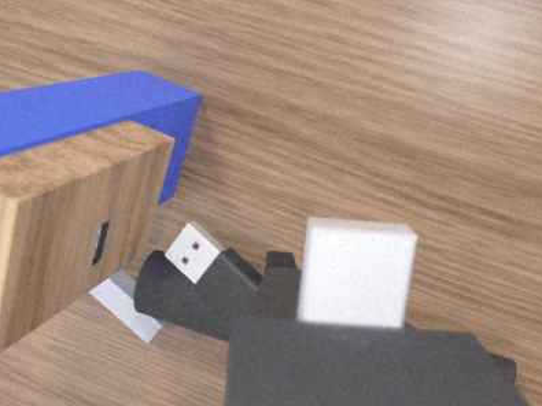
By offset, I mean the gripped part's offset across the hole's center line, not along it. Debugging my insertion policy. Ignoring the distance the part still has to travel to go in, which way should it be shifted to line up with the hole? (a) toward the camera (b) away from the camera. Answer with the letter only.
a
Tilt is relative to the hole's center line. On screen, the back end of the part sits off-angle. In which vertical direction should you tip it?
Up
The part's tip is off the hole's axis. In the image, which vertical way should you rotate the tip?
Down
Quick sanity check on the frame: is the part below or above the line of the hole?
Above
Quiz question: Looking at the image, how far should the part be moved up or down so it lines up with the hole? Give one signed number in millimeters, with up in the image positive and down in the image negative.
-9.7 mm
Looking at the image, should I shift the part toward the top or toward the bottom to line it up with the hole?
Shift it toward the bottom of the image.
